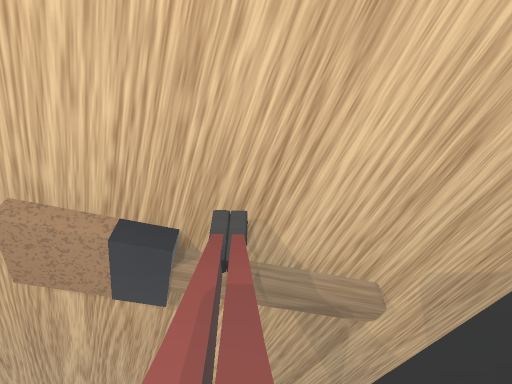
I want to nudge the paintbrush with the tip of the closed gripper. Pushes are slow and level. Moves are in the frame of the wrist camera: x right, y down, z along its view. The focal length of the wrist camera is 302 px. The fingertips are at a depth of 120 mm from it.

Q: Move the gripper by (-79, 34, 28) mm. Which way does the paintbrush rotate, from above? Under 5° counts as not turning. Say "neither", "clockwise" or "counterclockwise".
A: counterclockwise
